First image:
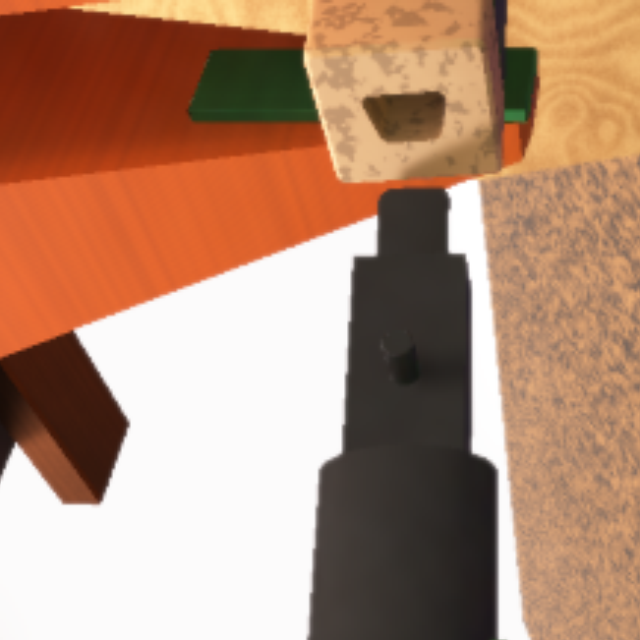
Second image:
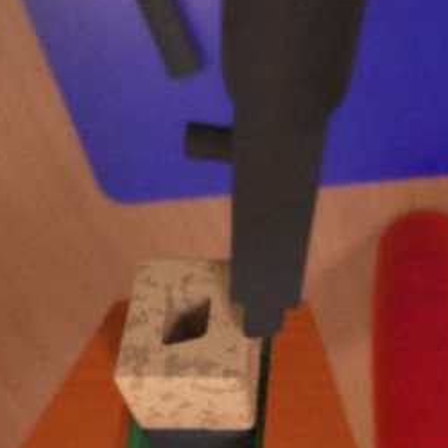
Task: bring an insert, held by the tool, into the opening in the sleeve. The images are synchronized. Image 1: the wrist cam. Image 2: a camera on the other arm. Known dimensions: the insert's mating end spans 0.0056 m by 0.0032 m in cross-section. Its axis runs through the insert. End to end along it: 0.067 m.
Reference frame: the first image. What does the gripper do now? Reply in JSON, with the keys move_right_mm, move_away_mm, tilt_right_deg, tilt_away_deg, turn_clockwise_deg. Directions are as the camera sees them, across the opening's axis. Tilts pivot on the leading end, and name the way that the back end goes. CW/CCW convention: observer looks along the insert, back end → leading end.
{"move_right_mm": -1.3, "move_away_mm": -6.5, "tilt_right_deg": -2, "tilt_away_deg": -8, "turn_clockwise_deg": -2}
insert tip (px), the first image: (417, 200)
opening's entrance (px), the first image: (407, 118)
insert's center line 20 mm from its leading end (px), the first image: (410, 416)
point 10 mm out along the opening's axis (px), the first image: (399, 210)
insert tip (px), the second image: (264, 317)
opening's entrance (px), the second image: (187, 314)
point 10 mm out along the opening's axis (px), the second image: (161, 235)
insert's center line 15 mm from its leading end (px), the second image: (276, 186)
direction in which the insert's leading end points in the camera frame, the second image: [-0.12, 0.56, 0.82]
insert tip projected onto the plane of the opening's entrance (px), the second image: (265, 319)
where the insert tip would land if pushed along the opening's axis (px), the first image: (417, 197)
